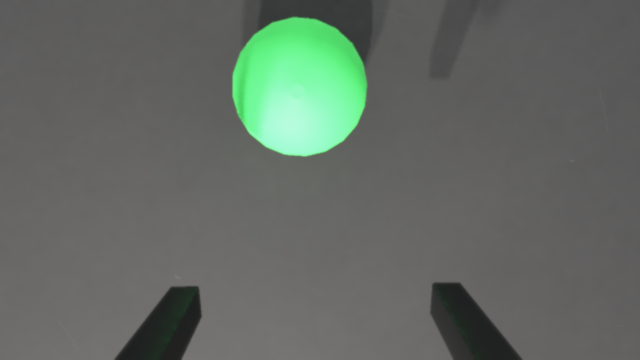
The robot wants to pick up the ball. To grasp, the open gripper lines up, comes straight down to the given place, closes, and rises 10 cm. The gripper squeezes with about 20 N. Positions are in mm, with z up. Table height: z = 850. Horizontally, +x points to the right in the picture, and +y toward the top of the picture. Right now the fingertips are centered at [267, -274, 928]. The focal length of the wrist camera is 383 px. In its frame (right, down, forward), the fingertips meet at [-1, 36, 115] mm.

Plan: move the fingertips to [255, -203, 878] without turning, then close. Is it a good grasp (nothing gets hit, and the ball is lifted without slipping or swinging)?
Yes.
